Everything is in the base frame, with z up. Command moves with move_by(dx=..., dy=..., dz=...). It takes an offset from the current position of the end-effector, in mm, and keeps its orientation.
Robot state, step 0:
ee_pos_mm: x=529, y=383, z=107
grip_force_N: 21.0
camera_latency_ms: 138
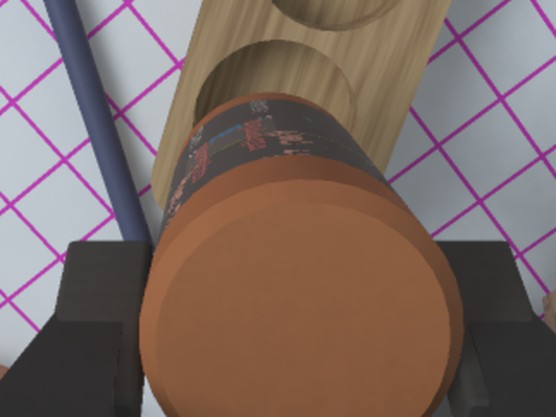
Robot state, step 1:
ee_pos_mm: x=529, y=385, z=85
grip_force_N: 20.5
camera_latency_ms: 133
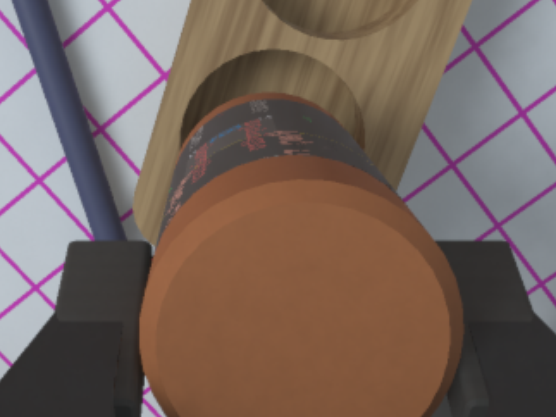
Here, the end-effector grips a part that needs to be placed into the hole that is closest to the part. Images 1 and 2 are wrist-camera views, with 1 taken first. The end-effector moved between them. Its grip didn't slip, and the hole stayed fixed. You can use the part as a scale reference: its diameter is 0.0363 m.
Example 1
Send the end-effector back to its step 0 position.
move_by(dx=0, dy=-2, dz=22)
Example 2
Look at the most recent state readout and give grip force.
20.5 N
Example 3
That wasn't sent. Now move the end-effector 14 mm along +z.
move_by(dx=0, dy=0, dz=14)
